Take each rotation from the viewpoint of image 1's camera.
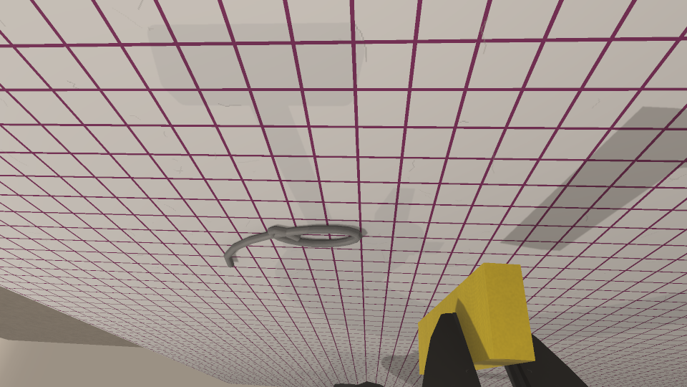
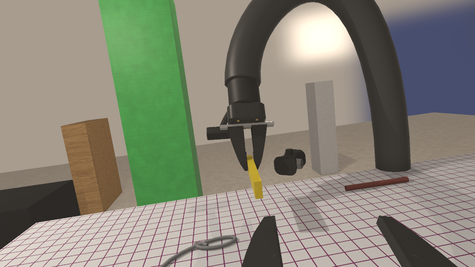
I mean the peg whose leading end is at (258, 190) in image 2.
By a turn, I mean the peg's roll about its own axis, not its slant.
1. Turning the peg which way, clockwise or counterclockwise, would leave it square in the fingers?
counterclockwise
